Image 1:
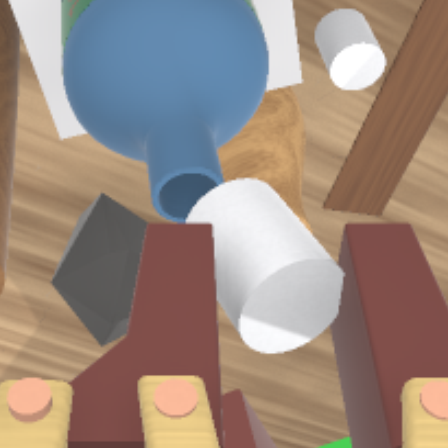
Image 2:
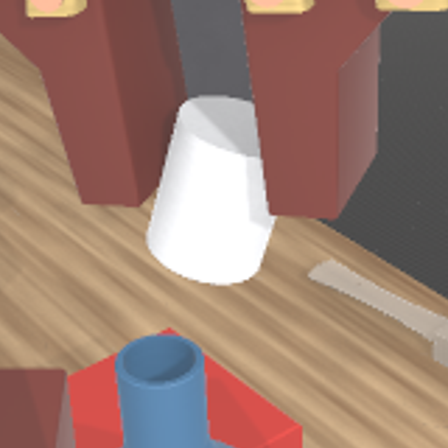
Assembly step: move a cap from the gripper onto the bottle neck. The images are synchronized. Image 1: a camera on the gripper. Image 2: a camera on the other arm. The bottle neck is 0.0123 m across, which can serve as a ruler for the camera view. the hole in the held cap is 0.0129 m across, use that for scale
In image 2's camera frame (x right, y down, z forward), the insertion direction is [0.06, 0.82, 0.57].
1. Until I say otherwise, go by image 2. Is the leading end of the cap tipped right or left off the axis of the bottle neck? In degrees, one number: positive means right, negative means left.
-17
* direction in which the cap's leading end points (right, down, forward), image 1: [-0.35, -0.53, 0.77]
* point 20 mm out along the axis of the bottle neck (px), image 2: (148, 234)
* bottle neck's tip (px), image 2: (159, 359)
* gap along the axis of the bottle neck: 14.2 mm
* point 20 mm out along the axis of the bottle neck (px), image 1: (205, 287)
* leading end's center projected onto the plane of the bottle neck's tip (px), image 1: (217, 161)
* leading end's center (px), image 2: (203, 250)
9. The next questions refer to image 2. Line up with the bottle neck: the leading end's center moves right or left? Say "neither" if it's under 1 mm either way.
left
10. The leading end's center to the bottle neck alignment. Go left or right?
left
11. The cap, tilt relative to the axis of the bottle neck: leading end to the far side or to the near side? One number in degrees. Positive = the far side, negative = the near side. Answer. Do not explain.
2
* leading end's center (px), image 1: (231, 222)
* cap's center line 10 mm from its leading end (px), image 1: (262, 264)
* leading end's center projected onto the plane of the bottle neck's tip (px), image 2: (208, 336)
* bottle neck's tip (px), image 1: (189, 196)
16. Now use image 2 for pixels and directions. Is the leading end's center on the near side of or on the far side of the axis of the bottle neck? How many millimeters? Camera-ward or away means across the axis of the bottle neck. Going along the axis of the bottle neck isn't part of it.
4.6 mm to the far side
